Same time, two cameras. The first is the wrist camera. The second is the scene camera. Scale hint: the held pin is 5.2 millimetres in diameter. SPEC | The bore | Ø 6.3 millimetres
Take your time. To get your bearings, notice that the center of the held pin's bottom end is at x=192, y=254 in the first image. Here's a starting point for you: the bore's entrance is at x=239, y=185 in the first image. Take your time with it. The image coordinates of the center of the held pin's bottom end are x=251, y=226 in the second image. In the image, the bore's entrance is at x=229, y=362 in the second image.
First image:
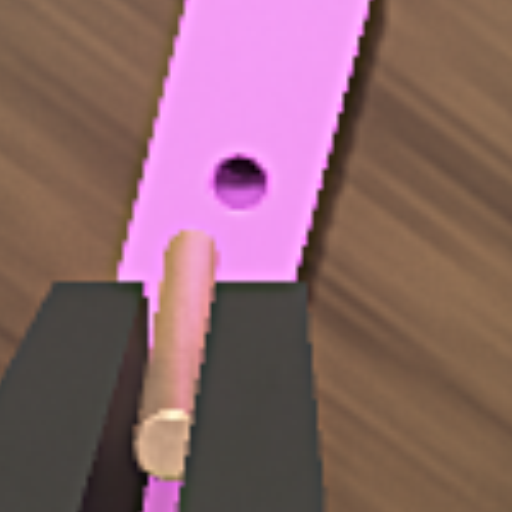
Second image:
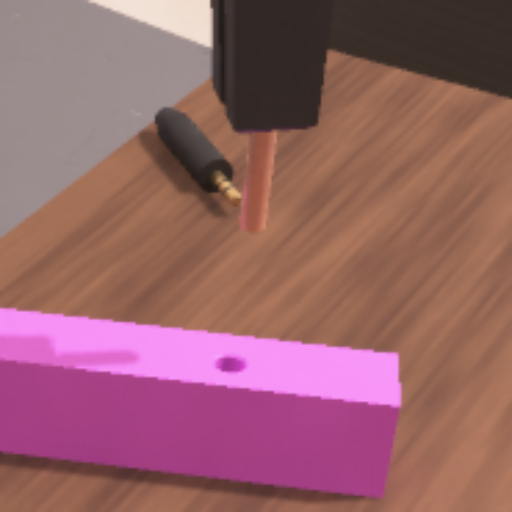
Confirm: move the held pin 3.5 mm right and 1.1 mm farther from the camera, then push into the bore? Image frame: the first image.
Not yet. Swing the held pin's back end 2° left, pivoting on its leading end. Then make that move, and push it straight in.
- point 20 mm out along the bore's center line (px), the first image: x=231, y=238
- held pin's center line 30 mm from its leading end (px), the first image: x=177, y=388
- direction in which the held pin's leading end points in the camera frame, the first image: [-0.04, -0.17, 0.98]
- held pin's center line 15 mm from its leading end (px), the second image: x=260, y=159
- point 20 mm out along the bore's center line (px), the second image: x=240, y=278
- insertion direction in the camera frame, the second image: [-0.05, 0.84, 0.54]
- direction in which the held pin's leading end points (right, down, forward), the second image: [-0.04, 0.82, 0.57]
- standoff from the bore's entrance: 30.0 mm
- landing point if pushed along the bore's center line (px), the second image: x=234, y=354
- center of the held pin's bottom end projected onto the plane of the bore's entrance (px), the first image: x=211, y=170
